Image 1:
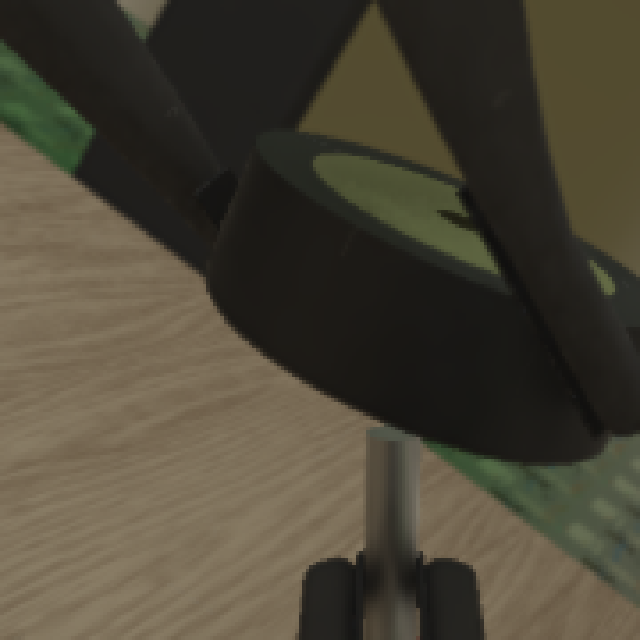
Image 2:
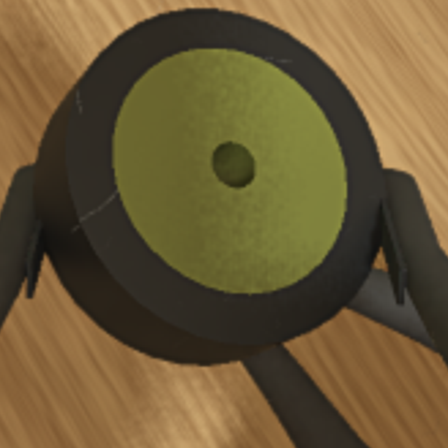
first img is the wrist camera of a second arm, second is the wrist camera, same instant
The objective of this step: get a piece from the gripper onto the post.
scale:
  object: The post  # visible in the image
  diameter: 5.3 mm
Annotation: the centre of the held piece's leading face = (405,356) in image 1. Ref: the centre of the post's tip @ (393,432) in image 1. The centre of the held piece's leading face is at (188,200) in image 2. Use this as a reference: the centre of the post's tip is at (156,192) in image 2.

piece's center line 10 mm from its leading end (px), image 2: (220,175)
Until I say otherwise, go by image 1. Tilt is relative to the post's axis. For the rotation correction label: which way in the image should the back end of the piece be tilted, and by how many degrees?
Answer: Left, 21.2°
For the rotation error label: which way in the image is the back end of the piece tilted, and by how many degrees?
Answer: Right, 21.2°
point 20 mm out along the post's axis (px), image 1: (398,226)
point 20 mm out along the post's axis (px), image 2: (169,180)
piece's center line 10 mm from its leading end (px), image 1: (448,260)
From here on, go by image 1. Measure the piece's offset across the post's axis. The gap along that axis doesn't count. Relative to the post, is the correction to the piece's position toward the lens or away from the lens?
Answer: Away from the lens
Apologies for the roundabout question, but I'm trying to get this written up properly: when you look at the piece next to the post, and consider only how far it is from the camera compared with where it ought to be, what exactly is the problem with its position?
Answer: It's too close to the camera
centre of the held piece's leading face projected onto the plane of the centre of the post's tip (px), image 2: (181,204)
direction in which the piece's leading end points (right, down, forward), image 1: [-0.38, 0.88, 0.27]
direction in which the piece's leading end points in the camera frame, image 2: [-0.38, 0.45, 0.81]
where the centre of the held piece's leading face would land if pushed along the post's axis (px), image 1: (403,443)
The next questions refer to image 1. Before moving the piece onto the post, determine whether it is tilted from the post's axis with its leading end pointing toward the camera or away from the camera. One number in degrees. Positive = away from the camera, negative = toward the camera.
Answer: 5.2
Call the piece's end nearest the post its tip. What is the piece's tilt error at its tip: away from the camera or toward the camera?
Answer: The tip is off by 5.2° away from the camera.
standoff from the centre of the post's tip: 8.3 mm
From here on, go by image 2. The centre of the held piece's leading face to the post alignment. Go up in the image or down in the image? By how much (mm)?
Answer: 1.4 mm up
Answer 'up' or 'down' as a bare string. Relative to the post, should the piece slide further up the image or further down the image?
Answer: up
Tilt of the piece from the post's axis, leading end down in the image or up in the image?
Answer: down
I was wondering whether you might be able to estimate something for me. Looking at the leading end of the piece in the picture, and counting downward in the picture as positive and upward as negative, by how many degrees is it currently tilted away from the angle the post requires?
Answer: +13.4°
